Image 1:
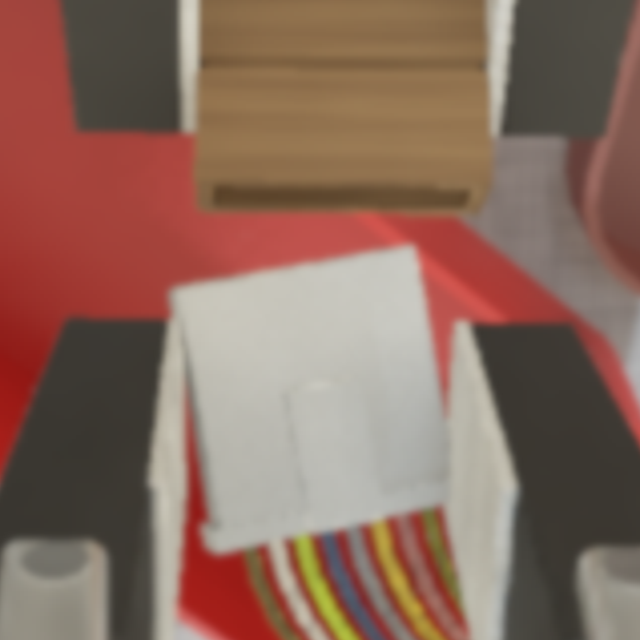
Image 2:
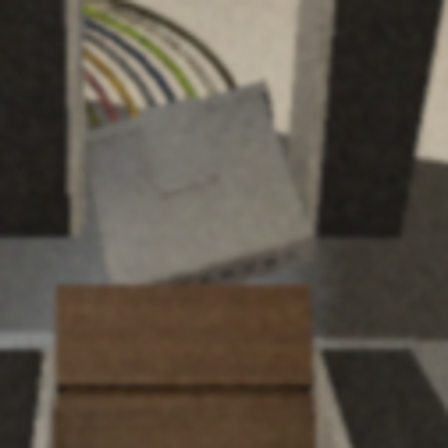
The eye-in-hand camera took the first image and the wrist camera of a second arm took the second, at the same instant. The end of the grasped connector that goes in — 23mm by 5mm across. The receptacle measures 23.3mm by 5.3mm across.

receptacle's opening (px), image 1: (340, 197)
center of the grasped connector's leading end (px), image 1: (291, 267)
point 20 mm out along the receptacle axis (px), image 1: (342, 414)
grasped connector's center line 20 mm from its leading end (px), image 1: (329, 477)
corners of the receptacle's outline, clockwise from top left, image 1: (211, 185), (473, 188), (465, 209), (212, 206)
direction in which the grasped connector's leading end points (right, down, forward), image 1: [-0.18, -0.98, -0.01]
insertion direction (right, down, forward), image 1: [0.01, -0.96, 0.29]
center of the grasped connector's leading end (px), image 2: (216, 277)
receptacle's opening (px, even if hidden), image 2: (181, 297)
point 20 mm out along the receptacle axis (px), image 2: (178, 127)
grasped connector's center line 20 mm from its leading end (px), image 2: (178, 148)
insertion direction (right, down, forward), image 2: [0.00, 0.95, -0.30]
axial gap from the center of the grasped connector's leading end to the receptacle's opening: 4.6 mm
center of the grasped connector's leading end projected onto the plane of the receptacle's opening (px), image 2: (217, 316)
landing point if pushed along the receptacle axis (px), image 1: (291, 220)
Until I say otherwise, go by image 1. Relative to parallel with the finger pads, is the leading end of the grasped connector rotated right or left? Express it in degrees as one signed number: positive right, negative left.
-11
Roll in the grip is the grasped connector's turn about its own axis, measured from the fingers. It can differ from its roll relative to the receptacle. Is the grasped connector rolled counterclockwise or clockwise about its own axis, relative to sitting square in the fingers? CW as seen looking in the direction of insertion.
clockwise
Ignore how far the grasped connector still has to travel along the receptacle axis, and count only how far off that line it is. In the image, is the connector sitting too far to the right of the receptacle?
No
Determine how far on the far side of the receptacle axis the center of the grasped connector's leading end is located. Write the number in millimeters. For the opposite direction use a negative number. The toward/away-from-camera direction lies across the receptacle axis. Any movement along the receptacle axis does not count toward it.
6.0
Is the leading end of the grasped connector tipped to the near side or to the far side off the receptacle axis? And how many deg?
near side, 18°
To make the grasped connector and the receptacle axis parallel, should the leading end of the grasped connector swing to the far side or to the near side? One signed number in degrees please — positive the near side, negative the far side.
-18
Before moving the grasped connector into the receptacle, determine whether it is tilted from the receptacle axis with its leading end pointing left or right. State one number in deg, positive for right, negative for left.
-10
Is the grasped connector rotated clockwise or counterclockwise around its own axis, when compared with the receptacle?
clockwise
